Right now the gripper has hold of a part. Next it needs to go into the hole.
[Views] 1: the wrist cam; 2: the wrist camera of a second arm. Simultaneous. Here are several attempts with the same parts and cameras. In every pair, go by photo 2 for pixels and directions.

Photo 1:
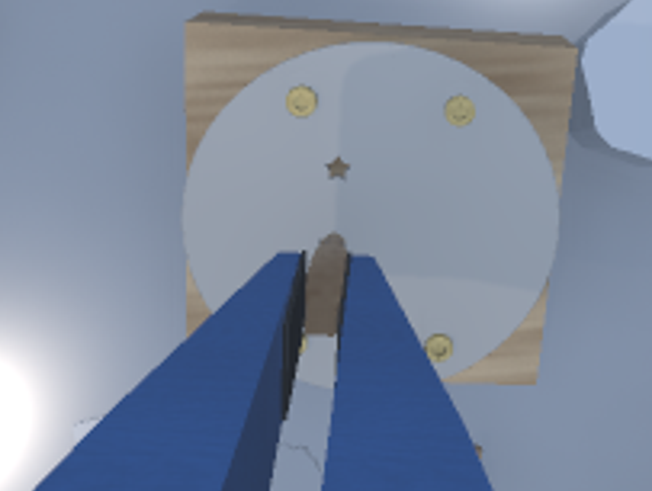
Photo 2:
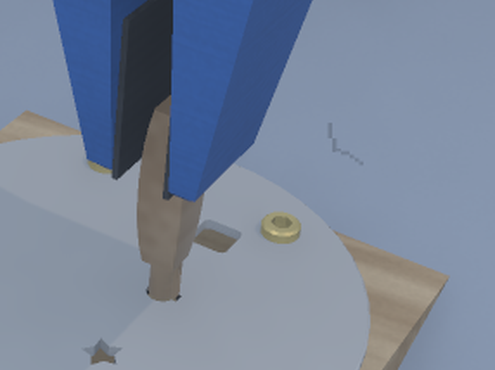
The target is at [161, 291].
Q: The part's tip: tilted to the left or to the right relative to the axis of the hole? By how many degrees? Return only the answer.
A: 0.0°
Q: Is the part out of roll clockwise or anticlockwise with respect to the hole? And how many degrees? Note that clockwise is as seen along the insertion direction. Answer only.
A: 0.0°
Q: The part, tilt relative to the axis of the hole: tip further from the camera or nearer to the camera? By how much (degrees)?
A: 0.0°
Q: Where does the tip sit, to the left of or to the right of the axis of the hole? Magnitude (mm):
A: 0.0 mm
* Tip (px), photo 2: [161, 290]
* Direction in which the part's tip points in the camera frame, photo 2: [-0.09, 0.82, 0.57]

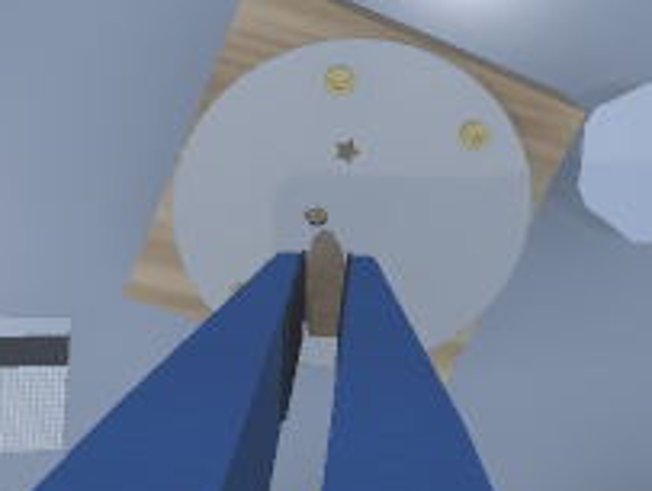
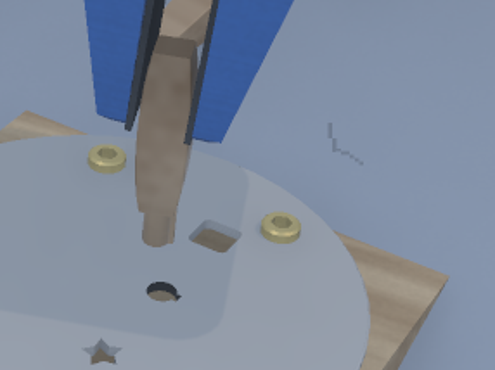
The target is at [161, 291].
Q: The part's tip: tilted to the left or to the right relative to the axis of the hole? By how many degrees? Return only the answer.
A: 0.4° left
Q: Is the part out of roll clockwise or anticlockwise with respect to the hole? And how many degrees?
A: 20.3° anticlockwise
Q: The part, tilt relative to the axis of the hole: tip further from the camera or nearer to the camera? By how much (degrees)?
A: 0.9° nearer
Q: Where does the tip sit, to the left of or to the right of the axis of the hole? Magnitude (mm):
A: 1.5 mm left
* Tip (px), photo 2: [155, 239]
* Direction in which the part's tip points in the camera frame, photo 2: [-0.09, 0.83, 0.56]

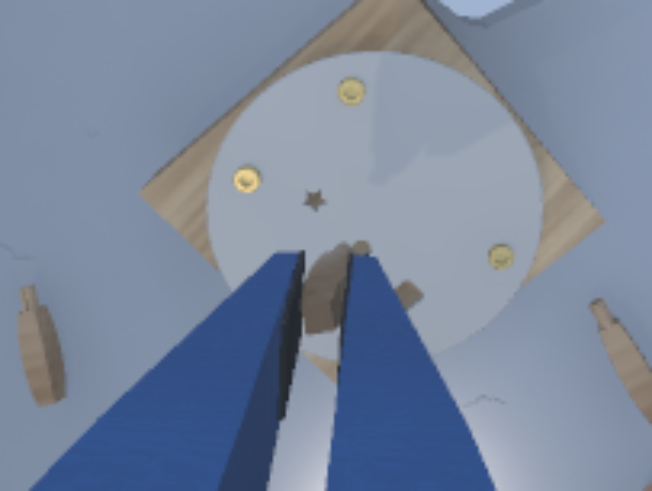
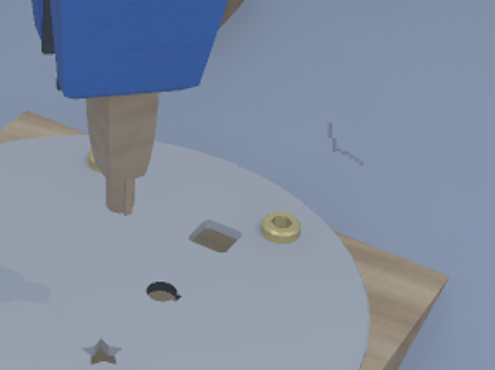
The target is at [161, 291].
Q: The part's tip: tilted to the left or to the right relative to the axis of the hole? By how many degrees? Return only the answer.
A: 2.3° right
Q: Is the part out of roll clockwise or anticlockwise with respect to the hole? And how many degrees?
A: 30.8° clockwise
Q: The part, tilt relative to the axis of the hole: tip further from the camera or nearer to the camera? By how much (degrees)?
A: 5.5° further
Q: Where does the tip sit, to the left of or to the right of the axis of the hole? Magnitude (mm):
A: 6.3 mm left
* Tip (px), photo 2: [119, 203]
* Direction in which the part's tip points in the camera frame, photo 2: [-0.04, 0.76, 0.65]
